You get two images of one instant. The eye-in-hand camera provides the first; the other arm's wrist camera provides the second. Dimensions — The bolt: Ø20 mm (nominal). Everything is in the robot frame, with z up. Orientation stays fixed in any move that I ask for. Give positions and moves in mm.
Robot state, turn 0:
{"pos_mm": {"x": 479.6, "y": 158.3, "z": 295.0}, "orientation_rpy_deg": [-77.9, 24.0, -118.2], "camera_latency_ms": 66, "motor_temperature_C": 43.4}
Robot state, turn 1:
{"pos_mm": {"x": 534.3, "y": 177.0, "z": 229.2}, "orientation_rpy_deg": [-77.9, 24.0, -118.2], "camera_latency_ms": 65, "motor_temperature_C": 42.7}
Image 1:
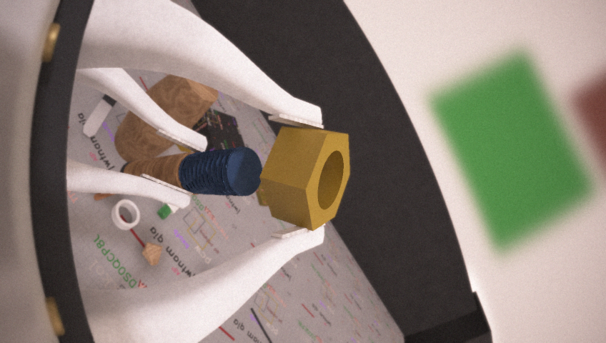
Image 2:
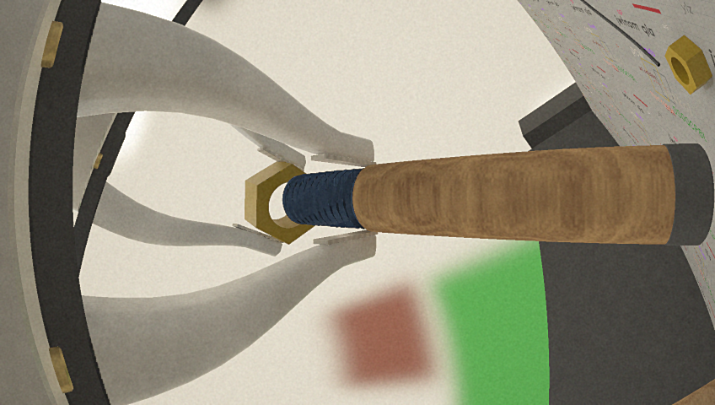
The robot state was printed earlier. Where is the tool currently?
{"x": 534.3, "y": 177.0, "z": 229.2}
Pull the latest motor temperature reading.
42.7 C
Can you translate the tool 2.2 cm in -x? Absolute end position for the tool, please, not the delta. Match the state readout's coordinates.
{"x": 512.3, "y": 177.0, "z": 229.2}
